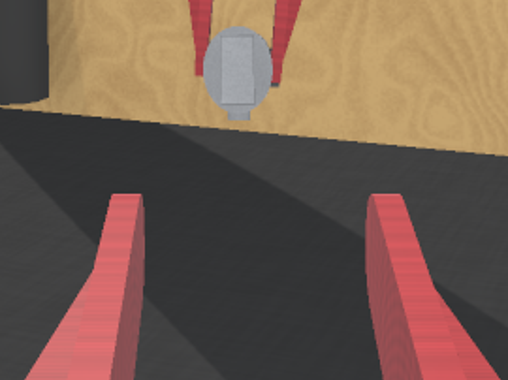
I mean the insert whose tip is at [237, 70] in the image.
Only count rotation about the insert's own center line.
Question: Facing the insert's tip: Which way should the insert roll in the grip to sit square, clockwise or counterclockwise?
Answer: Clockwise
